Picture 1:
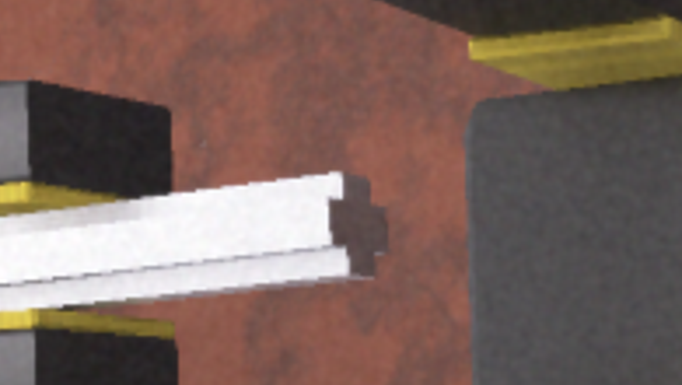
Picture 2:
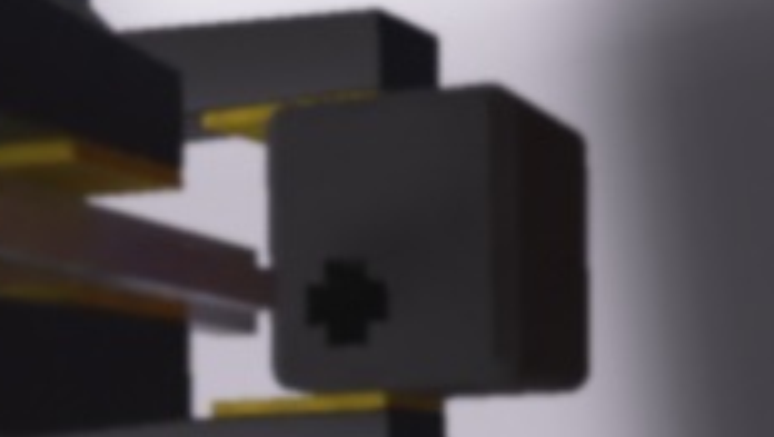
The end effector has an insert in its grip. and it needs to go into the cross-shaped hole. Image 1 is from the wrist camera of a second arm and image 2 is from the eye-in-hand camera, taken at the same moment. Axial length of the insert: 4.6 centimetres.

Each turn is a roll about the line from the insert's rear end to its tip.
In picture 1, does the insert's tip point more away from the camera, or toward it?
toward
